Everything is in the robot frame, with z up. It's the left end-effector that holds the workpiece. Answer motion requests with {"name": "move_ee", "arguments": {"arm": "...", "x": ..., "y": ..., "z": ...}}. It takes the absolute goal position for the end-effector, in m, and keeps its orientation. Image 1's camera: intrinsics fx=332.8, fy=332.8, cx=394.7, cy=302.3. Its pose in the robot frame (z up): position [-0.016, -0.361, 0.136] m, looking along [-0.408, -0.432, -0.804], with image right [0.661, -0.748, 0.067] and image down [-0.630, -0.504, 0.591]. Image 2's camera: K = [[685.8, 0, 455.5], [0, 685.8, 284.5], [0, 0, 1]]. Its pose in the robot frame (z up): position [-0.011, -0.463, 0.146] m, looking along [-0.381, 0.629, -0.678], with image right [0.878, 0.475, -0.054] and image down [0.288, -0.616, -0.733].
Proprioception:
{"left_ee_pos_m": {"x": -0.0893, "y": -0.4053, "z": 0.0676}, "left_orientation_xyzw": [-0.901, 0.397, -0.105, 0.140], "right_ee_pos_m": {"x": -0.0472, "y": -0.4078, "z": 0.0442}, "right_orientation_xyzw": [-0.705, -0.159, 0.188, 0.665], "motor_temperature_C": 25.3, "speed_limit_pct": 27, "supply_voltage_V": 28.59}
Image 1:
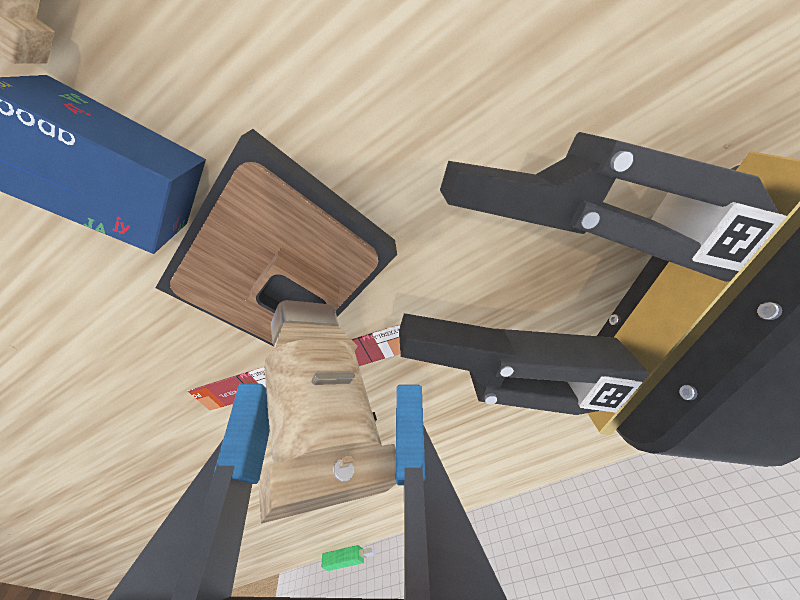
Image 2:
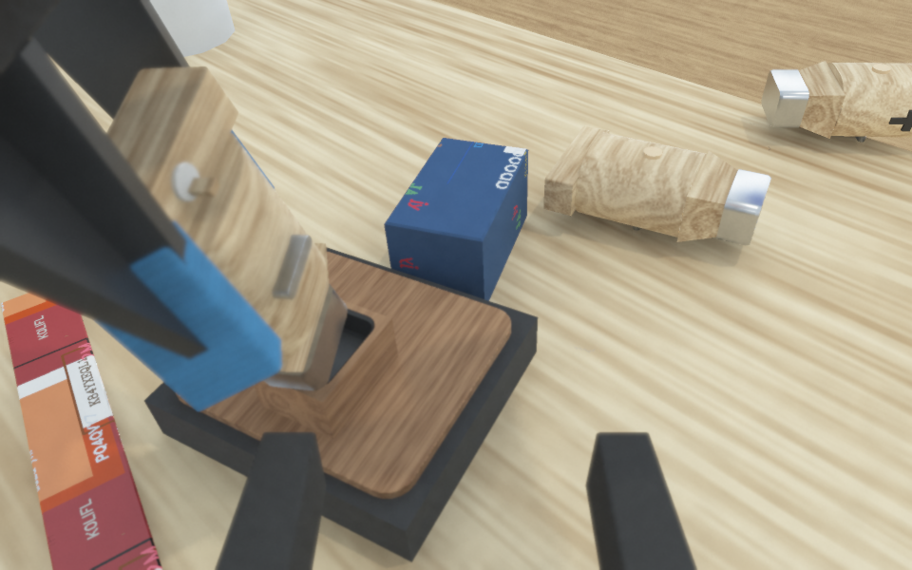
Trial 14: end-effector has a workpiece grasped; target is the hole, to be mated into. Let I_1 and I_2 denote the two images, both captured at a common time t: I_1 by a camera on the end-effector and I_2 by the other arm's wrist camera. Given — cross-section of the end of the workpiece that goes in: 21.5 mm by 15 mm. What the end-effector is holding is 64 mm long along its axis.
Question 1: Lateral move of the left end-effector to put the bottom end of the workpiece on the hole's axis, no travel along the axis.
{"name": "move_ee", "arguments": {"arm": "left", "x": -0.0906, "y": -0.4003, "z": 0.0676}}

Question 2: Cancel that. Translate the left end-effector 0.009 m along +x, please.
{"name": "move_ee", "arguments": {"arm": "left", "x": -0.0803, "y": -0.4053, "z": 0.0676}}
